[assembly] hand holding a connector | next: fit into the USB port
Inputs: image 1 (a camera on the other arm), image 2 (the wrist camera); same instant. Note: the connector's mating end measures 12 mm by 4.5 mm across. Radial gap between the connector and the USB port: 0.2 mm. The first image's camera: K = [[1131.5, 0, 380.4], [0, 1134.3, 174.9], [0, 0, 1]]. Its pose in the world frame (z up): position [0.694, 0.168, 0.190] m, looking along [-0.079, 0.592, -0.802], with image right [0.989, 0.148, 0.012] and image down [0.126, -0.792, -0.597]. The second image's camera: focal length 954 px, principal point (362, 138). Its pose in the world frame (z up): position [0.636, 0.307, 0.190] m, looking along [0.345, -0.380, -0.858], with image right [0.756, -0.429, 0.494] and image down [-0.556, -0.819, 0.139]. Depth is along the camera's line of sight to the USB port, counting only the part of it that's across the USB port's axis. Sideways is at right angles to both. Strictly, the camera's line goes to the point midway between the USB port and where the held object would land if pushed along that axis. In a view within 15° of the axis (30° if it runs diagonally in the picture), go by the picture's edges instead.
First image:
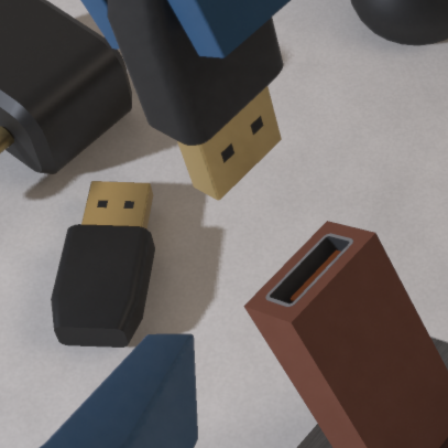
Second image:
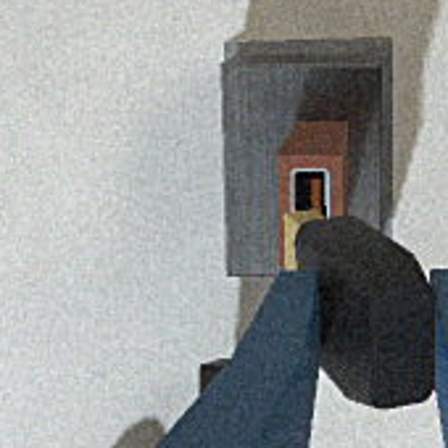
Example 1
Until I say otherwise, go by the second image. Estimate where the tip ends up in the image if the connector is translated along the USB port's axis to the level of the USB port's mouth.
(309, 218)
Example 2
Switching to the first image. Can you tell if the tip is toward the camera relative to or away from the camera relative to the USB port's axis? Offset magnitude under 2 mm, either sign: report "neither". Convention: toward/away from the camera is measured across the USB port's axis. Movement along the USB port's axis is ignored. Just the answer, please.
neither
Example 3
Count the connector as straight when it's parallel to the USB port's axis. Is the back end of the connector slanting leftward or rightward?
It slants rightward.
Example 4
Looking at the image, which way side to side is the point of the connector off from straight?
Left
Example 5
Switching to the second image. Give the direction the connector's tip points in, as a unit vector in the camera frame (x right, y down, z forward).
[-0.36, -0.16, 0.92]
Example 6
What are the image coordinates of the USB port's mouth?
(310, 211)
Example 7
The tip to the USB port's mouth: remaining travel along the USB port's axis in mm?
19.2 mm
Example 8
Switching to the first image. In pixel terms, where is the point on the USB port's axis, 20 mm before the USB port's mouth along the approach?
(242, 152)
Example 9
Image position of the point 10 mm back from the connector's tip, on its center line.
(221, 106)
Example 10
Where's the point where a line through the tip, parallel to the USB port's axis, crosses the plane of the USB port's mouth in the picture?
(303, 275)
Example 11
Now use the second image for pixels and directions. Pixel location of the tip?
(300, 254)
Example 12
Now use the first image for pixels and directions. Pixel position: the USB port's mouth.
(309, 269)
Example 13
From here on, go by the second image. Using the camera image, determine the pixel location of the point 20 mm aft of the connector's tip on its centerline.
(353, 301)
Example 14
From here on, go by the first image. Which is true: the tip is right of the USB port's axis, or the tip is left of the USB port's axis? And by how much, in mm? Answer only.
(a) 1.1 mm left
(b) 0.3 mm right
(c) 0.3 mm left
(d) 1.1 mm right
a
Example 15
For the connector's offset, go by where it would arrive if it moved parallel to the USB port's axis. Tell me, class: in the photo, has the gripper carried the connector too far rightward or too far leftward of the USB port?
It has carried it too far leftward.
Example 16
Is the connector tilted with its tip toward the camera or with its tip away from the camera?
It's tilted 20° with its tip away from the camera.
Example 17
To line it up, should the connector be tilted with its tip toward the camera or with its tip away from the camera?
Tilt it 20° with its tip toward the camera.
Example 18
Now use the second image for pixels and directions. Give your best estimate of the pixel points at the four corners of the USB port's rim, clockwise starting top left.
(293, 171), (325, 171), (326, 250), (295, 250)
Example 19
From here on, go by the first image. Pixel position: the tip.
(238, 163)
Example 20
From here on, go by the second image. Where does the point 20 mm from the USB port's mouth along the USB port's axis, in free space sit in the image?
(301, 247)
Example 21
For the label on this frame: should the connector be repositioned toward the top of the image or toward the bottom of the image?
Top
